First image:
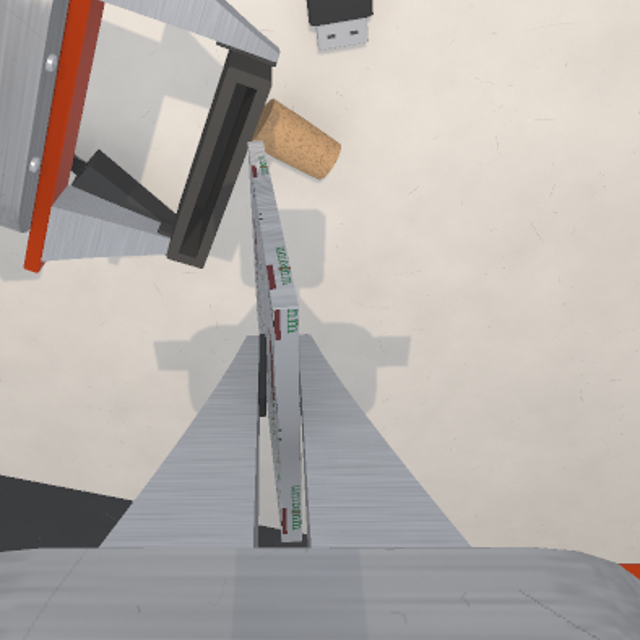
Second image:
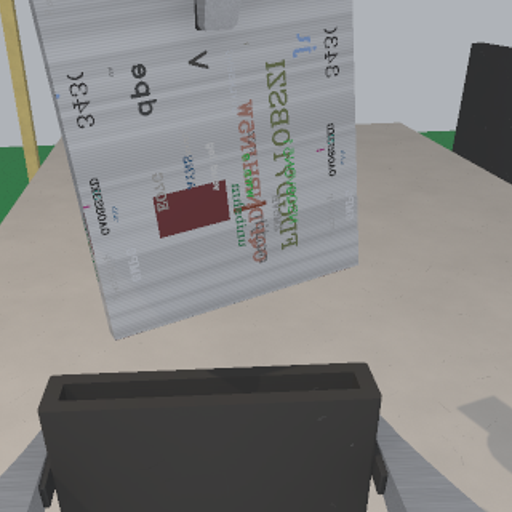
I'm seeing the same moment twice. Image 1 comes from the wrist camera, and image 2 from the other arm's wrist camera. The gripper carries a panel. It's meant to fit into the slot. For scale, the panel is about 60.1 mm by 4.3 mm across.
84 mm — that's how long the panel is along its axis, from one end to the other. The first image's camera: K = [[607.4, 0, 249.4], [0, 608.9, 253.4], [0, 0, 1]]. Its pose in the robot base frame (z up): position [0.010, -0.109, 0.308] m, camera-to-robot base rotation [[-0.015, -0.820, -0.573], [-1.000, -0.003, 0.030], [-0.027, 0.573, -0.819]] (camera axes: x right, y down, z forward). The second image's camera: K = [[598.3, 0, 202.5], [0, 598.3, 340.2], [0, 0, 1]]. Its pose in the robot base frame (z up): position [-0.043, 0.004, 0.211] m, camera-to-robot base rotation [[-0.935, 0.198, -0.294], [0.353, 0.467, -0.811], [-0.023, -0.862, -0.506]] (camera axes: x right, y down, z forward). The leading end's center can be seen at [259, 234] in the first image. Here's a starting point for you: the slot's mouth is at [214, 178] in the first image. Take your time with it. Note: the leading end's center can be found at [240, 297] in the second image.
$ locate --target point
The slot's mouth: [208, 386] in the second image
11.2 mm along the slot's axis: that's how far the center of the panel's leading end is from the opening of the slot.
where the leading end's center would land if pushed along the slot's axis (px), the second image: [241, 340]
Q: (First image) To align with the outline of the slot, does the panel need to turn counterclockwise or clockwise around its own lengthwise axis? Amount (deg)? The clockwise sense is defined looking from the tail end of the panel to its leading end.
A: 22° clockwise
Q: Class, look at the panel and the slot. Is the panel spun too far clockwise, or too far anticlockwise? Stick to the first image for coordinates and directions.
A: anticlockwise
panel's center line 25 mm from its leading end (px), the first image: [265, 276]
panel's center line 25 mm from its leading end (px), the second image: [226, 187]
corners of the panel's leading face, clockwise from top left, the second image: [110, 333], [348, 260], [358, 265], [115, 341]
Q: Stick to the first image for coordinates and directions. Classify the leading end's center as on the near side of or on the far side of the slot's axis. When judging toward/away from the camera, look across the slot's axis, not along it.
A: far side
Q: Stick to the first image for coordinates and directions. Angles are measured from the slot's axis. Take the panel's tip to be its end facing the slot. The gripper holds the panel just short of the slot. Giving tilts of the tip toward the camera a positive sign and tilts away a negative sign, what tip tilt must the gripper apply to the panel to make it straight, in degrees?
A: +5°
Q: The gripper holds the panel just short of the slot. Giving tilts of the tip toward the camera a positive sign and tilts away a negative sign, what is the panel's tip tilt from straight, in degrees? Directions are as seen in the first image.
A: -5°
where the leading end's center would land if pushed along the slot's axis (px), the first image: [260, 216]
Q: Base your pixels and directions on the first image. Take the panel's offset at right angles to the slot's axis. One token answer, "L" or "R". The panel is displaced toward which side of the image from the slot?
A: R
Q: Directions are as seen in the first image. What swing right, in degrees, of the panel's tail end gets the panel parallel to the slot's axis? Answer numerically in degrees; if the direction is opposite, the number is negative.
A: -4
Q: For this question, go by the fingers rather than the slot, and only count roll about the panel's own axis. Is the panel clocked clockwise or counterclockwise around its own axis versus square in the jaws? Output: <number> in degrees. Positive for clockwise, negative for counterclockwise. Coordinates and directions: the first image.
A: 0
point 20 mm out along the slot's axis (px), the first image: [209, 210]
